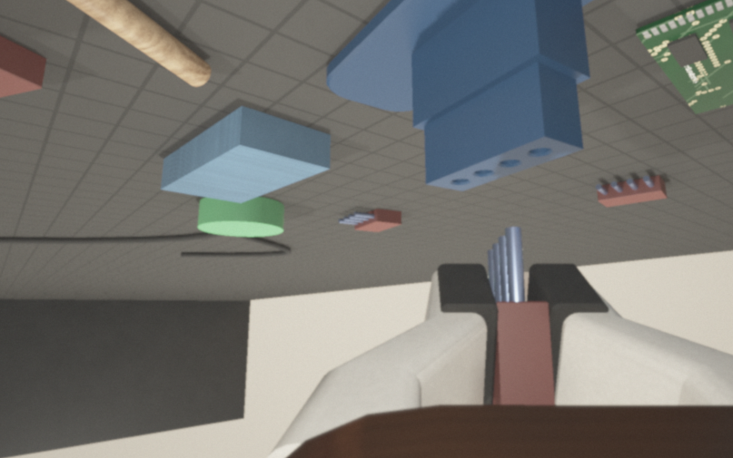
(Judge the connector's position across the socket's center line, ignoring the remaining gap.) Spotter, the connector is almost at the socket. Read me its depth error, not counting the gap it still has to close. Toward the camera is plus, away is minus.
-2.8 mm
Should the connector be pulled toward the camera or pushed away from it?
pulled
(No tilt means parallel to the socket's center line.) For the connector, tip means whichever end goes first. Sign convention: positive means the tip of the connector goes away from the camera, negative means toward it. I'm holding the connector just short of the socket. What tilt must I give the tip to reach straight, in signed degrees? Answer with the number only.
-2
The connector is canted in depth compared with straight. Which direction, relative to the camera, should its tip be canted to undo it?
Toward the camera
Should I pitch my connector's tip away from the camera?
No.
